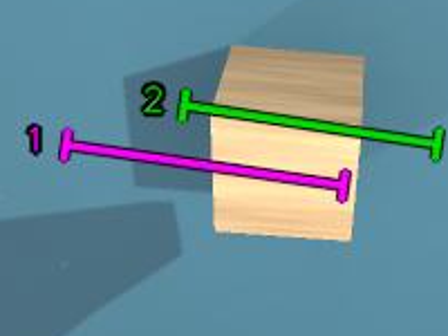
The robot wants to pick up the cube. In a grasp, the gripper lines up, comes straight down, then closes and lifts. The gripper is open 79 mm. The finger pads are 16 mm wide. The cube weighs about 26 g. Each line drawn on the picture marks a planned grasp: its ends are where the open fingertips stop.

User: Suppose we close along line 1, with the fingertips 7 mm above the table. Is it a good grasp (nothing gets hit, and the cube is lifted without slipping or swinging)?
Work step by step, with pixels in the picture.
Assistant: Open fingertips: (65, 145) and (343, 185)
Way in: a finger hits the cube at (348, 240).
Answer: No
